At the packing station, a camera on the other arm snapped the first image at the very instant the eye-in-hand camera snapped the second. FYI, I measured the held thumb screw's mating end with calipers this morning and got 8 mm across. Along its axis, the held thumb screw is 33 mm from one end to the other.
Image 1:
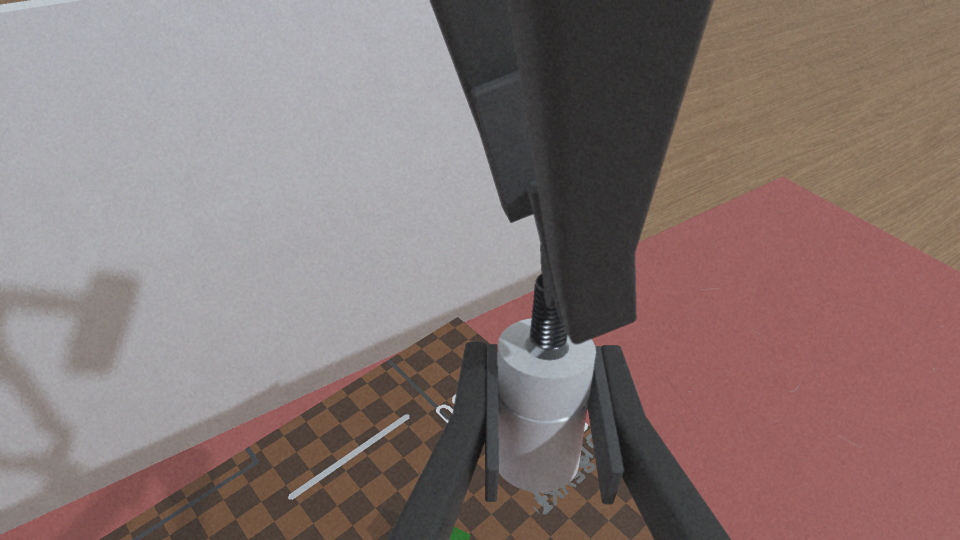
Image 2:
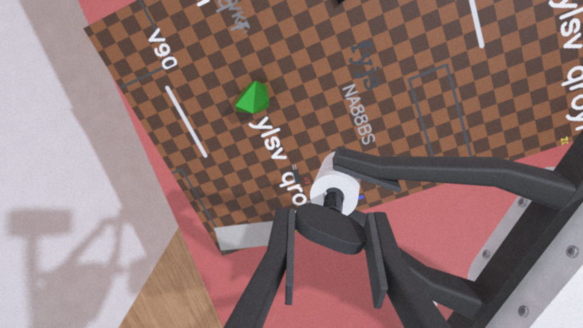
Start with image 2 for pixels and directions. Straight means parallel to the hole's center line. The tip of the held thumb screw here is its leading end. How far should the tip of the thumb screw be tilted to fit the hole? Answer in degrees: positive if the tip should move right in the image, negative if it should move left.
+4°
